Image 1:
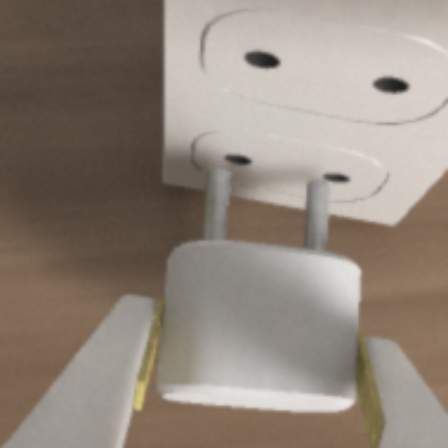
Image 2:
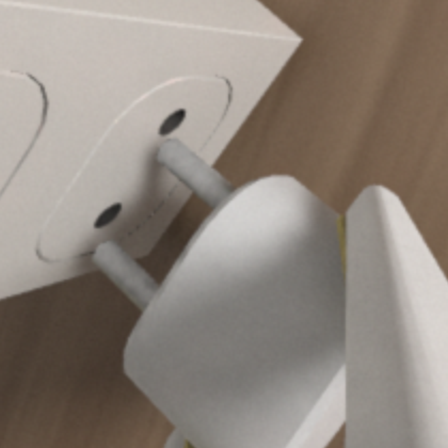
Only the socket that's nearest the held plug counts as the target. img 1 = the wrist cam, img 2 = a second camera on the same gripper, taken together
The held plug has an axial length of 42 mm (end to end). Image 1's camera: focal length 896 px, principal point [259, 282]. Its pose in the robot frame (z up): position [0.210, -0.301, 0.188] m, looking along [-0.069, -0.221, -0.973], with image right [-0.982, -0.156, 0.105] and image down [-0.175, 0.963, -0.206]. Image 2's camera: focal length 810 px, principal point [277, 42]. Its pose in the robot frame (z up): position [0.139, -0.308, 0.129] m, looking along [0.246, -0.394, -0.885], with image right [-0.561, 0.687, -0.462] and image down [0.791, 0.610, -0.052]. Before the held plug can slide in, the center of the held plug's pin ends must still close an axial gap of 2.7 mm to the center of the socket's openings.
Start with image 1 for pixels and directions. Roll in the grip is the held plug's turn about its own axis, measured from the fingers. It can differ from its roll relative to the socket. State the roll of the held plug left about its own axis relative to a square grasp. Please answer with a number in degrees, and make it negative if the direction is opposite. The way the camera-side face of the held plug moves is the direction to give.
-5
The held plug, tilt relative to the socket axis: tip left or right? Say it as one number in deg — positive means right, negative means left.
-5
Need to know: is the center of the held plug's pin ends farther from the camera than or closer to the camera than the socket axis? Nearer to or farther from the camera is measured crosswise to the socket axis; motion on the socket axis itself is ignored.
Closer
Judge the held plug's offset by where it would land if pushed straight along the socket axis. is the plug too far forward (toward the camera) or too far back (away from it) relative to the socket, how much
too far forward, 1.8 mm
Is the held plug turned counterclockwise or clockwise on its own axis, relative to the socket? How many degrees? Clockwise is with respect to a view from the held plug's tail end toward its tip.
5° clockwise
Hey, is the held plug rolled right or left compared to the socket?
Right
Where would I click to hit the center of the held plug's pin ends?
[269, 176]
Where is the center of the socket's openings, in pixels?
[287, 168]
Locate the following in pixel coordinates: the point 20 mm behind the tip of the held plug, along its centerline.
[262, 280]
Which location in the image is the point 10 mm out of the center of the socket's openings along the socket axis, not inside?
[279, 219]
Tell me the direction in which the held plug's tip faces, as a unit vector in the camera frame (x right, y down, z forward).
[0.07, -0.98, 0.21]
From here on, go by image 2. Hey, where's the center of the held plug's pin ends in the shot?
[133, 199]
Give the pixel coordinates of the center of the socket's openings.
[139, 170]
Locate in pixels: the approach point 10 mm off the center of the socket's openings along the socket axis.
[181, 215]
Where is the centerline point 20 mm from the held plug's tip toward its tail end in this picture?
[227, 286]
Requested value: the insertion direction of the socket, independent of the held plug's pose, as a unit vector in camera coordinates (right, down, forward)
[-0.69, -0.61, 0.39]
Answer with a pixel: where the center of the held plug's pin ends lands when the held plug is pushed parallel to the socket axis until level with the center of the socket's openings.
[122, 187]
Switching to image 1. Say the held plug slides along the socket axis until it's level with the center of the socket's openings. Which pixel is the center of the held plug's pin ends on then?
[271, 163]
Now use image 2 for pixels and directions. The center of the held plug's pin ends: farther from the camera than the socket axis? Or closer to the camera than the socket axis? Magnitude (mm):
0.4 mm farther
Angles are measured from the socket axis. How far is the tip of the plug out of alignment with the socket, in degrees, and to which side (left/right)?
5 degrees, left
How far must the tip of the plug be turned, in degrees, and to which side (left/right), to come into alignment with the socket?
5 degrees, right
